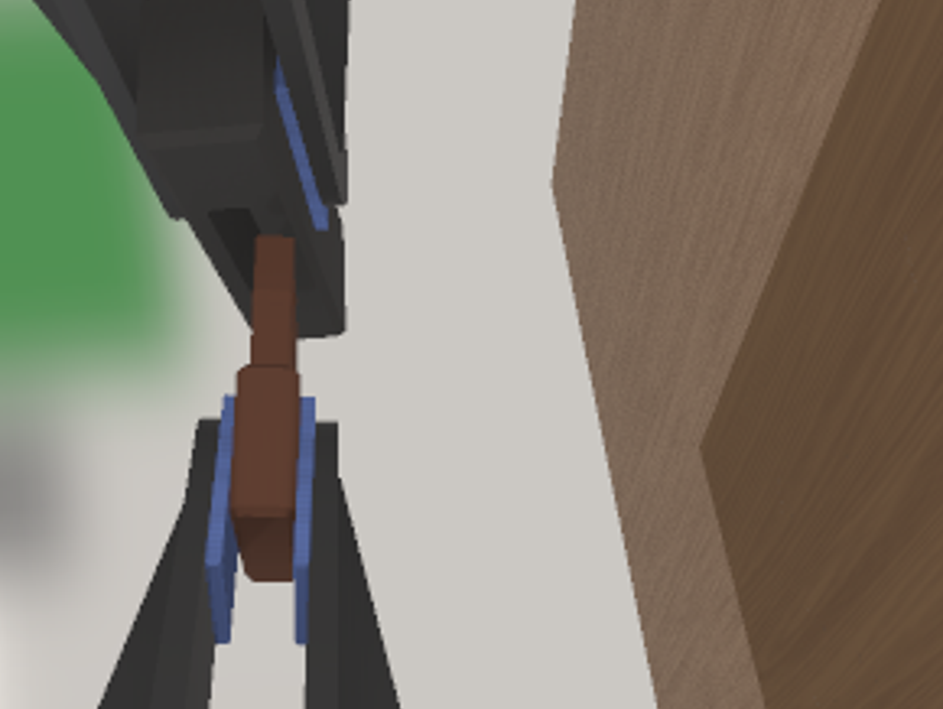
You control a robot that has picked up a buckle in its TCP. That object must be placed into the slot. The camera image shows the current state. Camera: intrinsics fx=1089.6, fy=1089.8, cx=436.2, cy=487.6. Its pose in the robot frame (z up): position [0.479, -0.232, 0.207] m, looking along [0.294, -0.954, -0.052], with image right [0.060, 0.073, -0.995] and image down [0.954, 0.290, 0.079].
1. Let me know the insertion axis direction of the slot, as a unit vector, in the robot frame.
[-0.83, -0.56, -0.04]
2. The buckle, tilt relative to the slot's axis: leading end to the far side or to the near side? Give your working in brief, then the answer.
If it were straight, the buckle would be seen about 63° from end-on
It's seen about 60° from end-on
Its rear end leans 63 - 60 = 3° to the near side, so its leading end points to the far side
=> far side
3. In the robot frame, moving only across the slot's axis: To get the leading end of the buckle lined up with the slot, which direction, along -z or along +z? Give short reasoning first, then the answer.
Move right ≈ -3.5 mm, along [0.10, -0.08, -0.99]
Move to the far side ≈ 0.0 mm, along [0.55, -0.83, 0.12]
z: -3.5 × -0.99 + 0.0 × 0.12 = 3.5 mm
=> +z
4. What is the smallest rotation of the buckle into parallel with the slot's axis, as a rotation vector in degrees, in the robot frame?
[-1, 2, -3]
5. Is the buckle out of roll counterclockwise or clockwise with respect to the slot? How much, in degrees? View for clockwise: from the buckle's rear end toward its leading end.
clockwise, 11°
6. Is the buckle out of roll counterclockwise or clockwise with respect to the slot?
clockwise
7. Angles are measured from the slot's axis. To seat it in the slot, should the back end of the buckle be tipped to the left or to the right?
right
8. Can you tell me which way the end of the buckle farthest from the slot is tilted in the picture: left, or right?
Left
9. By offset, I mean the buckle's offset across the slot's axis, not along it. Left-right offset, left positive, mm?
-3.5 mm
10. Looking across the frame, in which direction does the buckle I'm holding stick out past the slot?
To the right.
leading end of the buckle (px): (278, 286)
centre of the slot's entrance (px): (254, 263)
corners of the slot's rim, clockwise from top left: (205, 210), (248, 206), (296, 307), (260, 310)
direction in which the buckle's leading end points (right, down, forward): [-0.01, -0.94, 0.33]
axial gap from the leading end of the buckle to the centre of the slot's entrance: 3.7 mm
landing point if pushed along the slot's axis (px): (278, 264)
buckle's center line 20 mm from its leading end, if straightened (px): (279, 412)
